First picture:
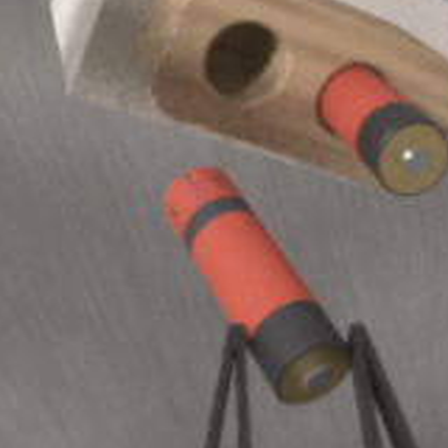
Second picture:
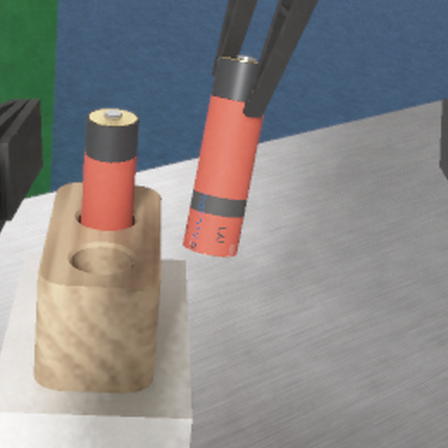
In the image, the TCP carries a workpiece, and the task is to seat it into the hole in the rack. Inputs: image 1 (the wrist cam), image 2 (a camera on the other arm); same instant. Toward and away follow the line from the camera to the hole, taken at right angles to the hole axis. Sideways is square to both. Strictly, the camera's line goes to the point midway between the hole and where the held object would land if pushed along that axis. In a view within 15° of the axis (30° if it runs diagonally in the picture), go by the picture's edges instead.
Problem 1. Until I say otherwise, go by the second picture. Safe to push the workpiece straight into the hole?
Not yet. Swing the workpiece's rear end 7° to the left and 16° toward the viewer, pivoting on its tip. Move the workpiece 27.4 mm to the left. Then guide it straight in.
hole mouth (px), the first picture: (247, 64)
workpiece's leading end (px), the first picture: (196, 196)
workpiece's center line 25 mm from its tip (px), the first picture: (250, 276)
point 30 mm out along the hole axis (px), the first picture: (290, 115)
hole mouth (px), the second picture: (102, 257)
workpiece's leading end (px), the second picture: (209, 250)
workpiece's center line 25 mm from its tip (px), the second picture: (227, 155)
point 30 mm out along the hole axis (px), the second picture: (108, 149)
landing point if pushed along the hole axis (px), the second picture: (208, 263)
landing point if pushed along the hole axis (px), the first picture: (193, 188)

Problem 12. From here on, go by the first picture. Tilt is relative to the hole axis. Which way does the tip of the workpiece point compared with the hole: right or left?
Left

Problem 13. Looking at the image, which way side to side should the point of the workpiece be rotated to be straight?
Right
